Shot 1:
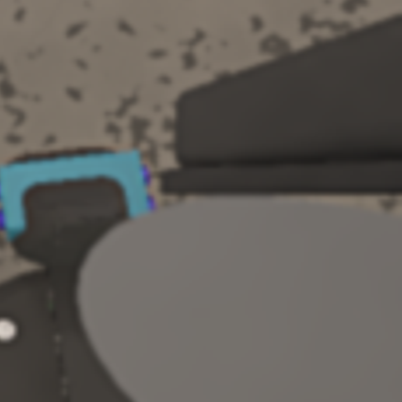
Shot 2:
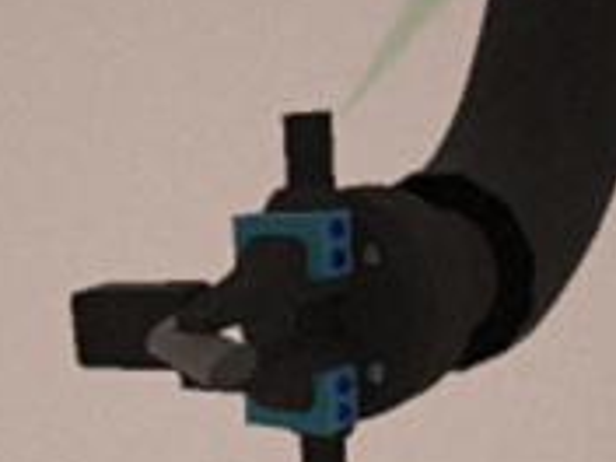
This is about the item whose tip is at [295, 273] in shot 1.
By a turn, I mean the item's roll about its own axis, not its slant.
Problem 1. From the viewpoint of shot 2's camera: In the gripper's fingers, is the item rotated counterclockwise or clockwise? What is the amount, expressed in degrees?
30° counterclockwise
